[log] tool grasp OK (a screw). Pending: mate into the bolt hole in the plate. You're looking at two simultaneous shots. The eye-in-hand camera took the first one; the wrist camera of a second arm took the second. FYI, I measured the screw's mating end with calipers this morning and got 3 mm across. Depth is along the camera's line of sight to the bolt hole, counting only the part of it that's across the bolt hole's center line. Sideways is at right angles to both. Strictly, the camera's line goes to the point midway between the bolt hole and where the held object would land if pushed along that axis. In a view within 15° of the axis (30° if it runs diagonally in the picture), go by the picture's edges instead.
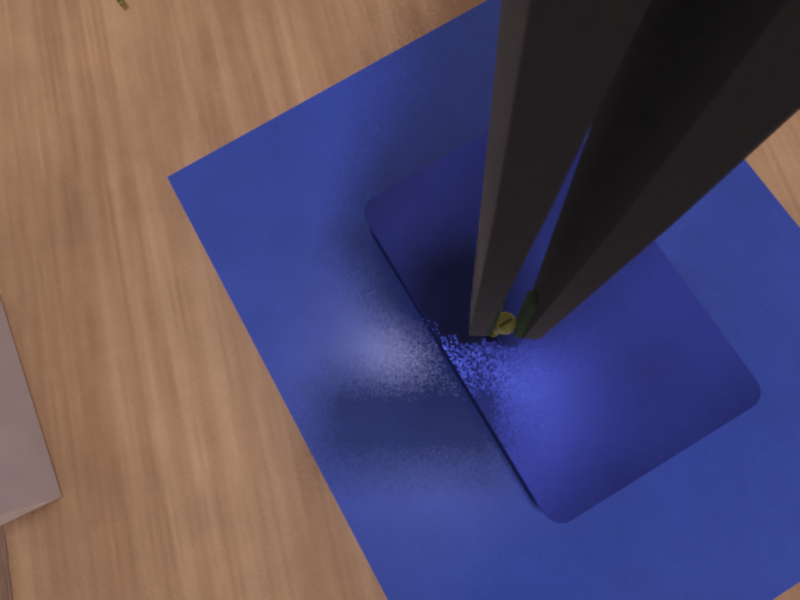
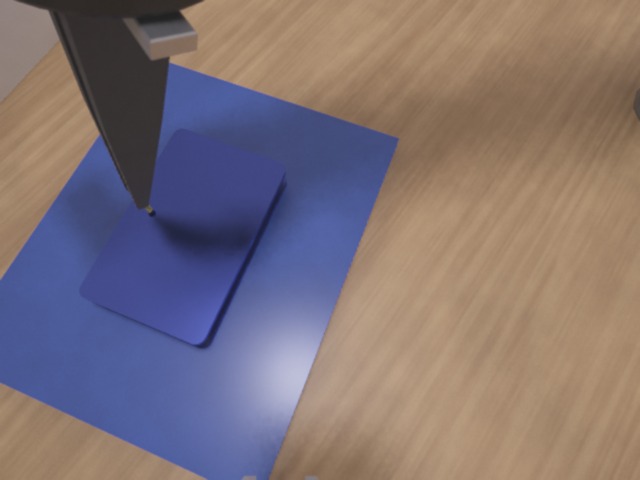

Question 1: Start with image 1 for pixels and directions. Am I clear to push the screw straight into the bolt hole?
Yes. It's lined up and straight, so slide it straight in.
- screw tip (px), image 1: (492, 332)
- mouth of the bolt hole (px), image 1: (490, 334)
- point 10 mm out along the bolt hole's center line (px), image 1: (495, 330)
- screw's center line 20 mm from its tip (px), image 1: (504, 323)
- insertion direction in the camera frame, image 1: [0.05, 0.18, 0.98]
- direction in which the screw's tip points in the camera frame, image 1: [0.04, 0.18, 0.98]
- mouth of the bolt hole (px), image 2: (152, 213)
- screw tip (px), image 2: (149, 210)
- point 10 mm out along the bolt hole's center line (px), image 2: (146, 205)
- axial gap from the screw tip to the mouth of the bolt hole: 4.3 mm
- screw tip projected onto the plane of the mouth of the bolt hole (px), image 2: (152, 213)
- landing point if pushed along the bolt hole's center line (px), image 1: (490, 334)
